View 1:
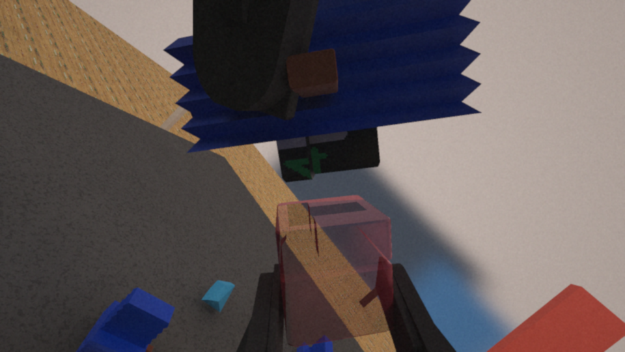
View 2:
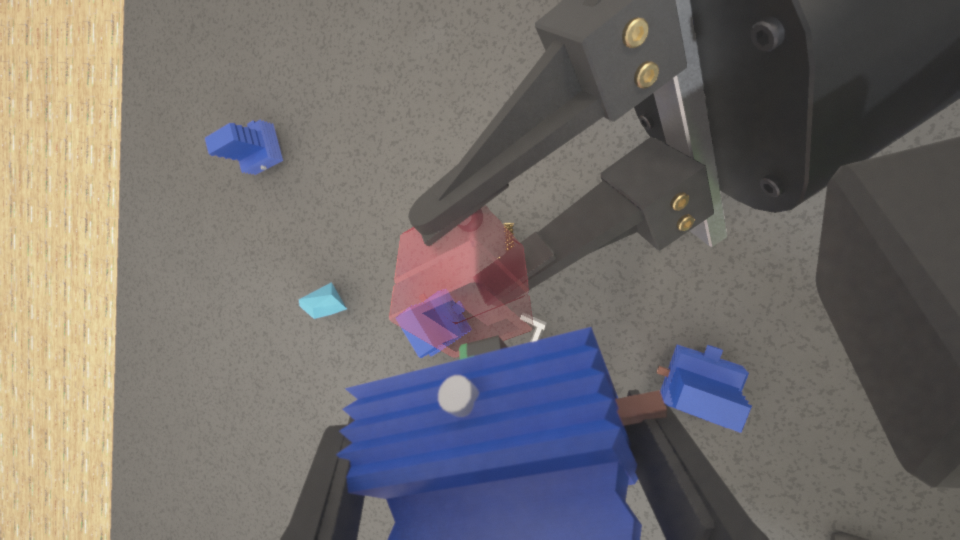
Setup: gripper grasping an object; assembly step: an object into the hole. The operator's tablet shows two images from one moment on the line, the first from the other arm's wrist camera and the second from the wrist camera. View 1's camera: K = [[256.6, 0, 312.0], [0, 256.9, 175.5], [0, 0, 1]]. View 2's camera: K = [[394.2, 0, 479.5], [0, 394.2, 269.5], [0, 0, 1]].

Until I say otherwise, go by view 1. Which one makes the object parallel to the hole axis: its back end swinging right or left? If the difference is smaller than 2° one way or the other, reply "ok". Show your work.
Leading end at (333, 168)
20 mm back along its center line: (320, 63)
If it were straight, that would be at (326, 63)
The difference has a component of 5.9 px left
At about 5.38 px/mm, that's 5.9 / 5.38 = 1.1 mm
Its back end leans asin(1.1 / 20) = 3° that way, so its leading end points right
Answer: Right
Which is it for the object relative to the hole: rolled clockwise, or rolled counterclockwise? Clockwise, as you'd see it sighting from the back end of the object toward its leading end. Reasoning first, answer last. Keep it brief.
Across its leading end, its midline runs from (293, 173) to (375, 164)
Matched to the hole, that would run from (293, 175) to (373, 162)
So it's rolled about 13° clockwise
Answer: Clockwise
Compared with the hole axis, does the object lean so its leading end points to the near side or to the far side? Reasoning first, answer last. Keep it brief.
Leading end at (333, 168)
20 mm back along its center line: (320, 63)
If it were straight, that would be at (326, 63)
The difference has a component of 1.0 px to the near side
At about 1.5 px/mm, that's 1.0 / 1.5 = 0.7 mm
Its back end leans asin(0.7 / 20) = 2° that way, so its leading end points to the far side
Answer: Far side
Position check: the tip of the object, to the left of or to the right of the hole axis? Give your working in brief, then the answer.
Leading end at (333, 168), hole at (325, 209)
Gap along the axis ≈ 10.6 mm
Pushed straight in, it lands at (337, 220)
Its miss has a component of 11.1 px right
Scale that way ≈ 4.53 px/mm
Offset = 11.1 / 4.53 = 2.5 mm
Answer: Right
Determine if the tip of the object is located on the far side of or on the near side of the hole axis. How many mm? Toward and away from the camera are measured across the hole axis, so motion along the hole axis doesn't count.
Near side, 8.1 mm
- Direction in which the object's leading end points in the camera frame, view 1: [0.14, 0.97, 0.18]
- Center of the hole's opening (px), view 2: (463, 325)
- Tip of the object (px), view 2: (495, 357)
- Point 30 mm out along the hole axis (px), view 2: (463, 479)
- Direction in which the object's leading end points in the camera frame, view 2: [-0.08, -0.80, 0.60]
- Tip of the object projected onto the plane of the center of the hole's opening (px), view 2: (493, 309)
